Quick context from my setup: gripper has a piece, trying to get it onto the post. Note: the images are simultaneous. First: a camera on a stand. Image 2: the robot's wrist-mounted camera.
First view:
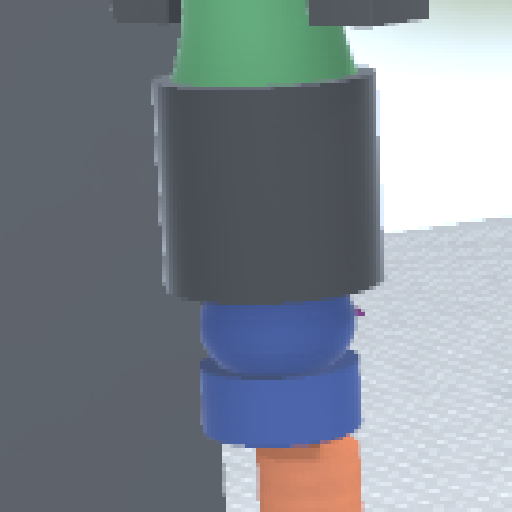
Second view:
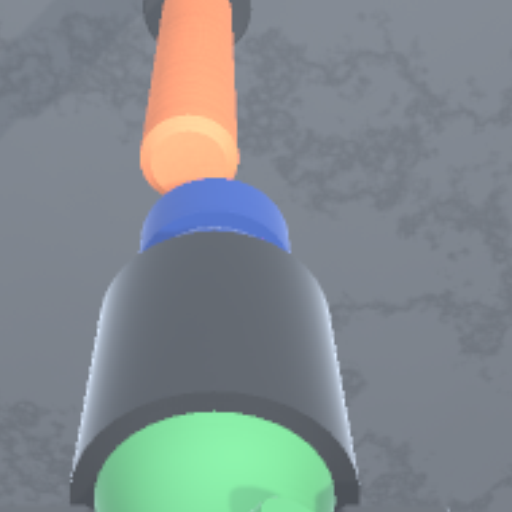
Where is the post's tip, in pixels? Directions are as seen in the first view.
(307, 435)

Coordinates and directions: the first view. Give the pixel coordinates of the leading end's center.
(282, 427)

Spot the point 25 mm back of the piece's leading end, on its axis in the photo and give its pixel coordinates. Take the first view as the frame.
(272, 233)

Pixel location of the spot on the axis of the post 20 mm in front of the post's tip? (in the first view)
(300, 286)

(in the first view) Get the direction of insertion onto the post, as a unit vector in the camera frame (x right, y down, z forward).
[0.04, 0.97, 0.23]

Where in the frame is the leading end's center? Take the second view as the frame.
(214, 240)

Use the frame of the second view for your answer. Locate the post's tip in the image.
(188, 164)

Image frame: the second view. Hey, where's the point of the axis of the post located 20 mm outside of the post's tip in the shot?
(184, 247)

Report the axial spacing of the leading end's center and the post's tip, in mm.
4

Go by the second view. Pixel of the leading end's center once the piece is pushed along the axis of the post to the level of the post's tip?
(214, 225)

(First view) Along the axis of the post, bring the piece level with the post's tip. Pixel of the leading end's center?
(284, 457)

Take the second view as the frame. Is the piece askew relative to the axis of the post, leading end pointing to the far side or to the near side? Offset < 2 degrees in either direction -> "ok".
ok

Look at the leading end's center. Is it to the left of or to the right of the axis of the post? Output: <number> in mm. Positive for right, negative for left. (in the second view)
4

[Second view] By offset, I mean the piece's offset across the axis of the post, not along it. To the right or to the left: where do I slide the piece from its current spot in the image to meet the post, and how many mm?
To the left, 4 mm

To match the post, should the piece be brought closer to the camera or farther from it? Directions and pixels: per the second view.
Closer

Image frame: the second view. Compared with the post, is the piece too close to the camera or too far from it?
Too far
